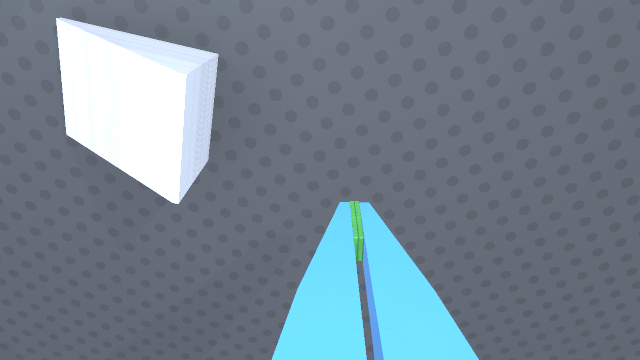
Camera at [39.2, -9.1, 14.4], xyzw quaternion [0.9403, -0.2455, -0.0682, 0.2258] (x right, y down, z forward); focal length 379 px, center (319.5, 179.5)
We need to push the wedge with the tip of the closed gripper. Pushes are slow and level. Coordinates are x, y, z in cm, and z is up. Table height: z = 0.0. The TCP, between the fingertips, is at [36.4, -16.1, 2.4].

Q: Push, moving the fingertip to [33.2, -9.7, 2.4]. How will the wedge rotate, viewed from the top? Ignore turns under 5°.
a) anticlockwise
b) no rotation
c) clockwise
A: a
